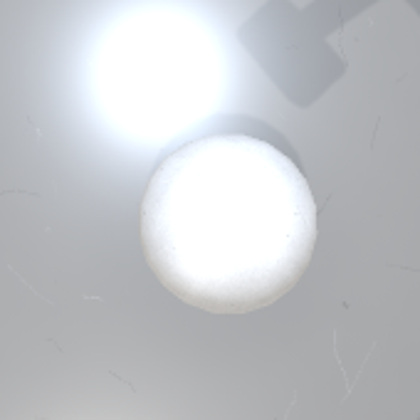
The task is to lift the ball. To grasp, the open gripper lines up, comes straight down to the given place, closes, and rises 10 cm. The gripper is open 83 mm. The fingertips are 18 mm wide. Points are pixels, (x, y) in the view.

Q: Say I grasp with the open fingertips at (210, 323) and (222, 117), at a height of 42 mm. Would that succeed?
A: Yes
